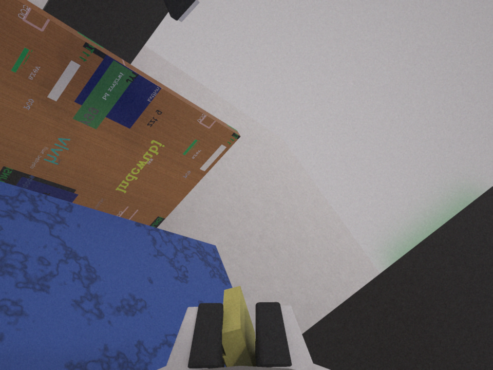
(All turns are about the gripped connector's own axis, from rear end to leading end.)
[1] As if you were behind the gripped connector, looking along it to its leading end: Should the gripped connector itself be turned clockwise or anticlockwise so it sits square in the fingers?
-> Clockwise

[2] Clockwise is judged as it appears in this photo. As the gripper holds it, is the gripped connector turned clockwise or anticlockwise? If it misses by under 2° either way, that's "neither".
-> Anticlockwise

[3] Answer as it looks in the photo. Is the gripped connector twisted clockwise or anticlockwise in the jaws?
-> Anticlockwise
